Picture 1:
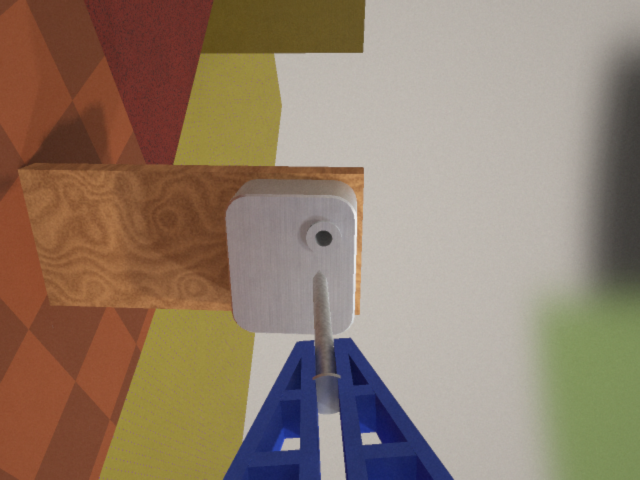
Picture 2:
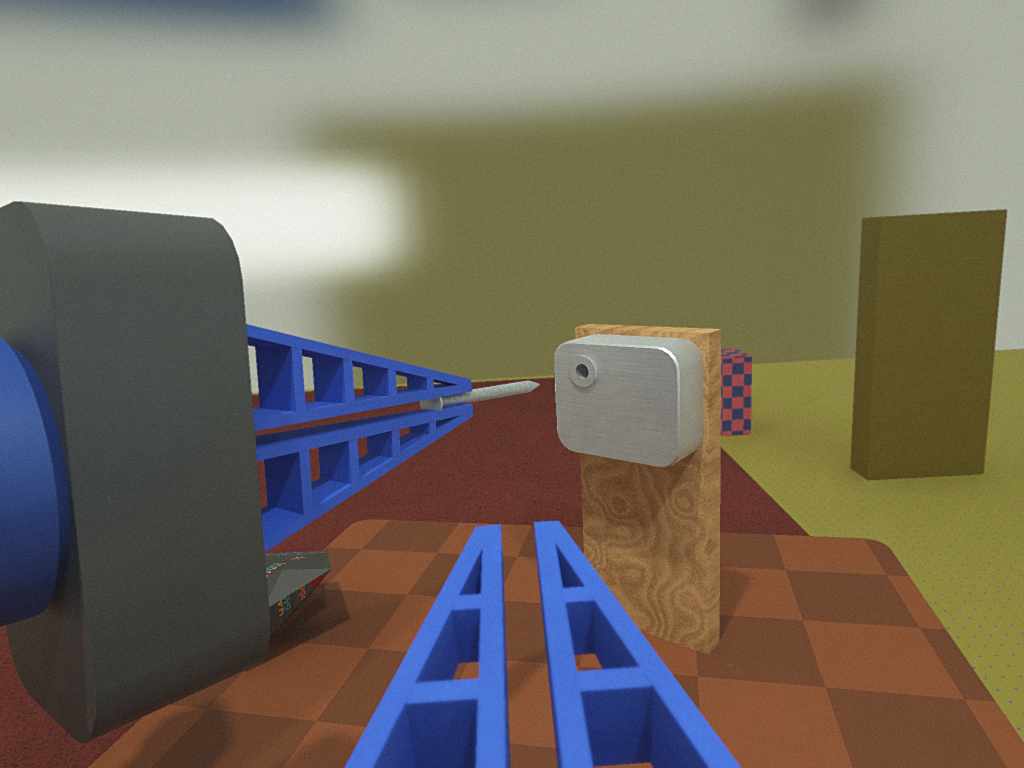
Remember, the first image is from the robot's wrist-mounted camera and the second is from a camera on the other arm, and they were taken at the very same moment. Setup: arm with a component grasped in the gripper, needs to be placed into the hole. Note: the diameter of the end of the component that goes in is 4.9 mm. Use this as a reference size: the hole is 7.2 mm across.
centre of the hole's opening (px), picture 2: (582, 371)
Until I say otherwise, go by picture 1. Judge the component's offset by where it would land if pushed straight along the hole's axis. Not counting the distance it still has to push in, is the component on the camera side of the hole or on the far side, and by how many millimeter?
On the camera side, 0.7 mm.
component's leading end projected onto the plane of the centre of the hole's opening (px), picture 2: (580, 370)
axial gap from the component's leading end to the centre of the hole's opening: 32.9 mm
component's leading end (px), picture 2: (539, 384)
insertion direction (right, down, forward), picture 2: [0.63, -0.20, 0.75]
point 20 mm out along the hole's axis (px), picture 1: (320, 258)
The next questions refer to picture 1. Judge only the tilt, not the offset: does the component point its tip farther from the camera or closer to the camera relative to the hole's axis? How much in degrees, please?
farther, 0.9°
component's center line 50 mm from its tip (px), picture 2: (459, 398)
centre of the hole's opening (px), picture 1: (323, 238)
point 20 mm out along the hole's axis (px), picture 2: (557, 379)
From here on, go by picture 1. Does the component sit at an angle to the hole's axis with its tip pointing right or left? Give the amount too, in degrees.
left, 5.5°
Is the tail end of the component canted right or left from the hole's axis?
right
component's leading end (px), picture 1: (319, 271)
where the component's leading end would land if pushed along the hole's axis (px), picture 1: (324, 237)
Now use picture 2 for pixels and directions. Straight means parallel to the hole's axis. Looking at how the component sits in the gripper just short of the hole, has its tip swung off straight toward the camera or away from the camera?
Its tip has swung 1.8° away from the camera.
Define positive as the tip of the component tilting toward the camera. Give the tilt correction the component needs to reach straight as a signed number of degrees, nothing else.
1.8
